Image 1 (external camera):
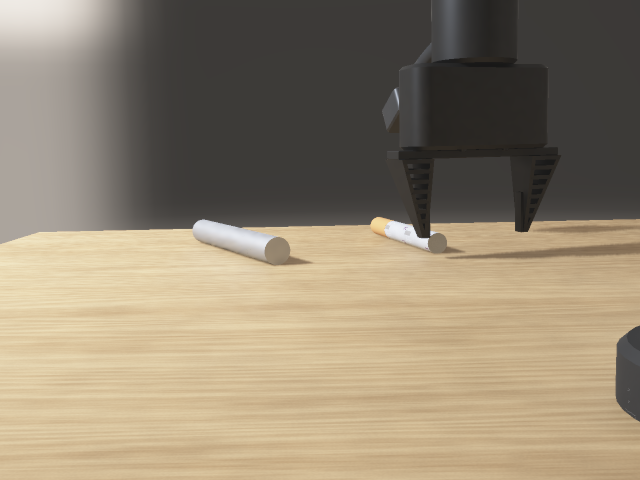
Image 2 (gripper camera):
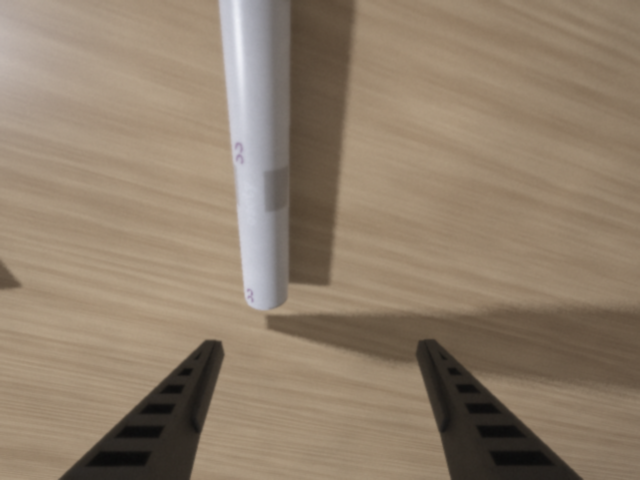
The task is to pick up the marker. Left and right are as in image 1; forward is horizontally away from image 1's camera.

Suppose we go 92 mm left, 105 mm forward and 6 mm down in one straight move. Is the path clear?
No.
